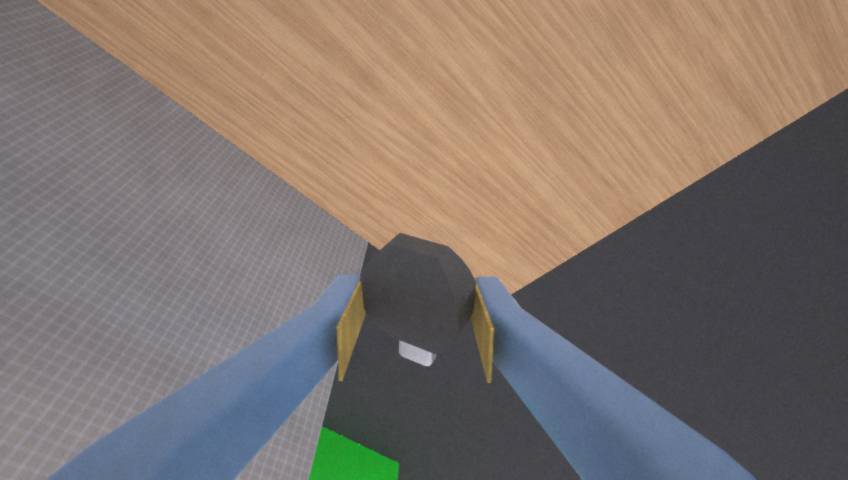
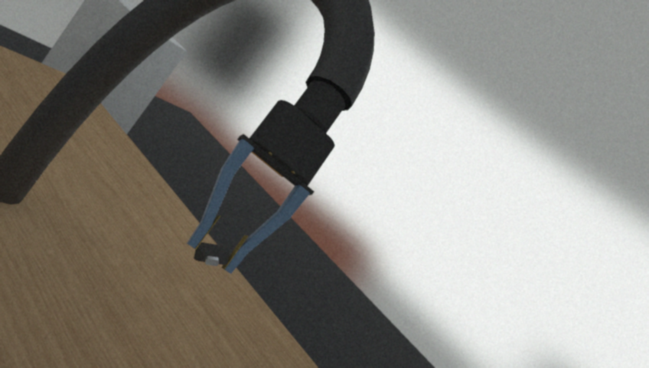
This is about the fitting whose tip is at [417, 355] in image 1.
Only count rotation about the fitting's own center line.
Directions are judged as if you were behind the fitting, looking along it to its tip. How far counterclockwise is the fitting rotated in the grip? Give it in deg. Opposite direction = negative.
-27.1
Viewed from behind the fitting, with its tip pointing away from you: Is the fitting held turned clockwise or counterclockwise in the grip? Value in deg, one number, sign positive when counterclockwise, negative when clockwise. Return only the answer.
-27.1
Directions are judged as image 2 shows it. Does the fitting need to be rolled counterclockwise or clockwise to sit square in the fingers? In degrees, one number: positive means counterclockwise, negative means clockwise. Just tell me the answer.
-27.1
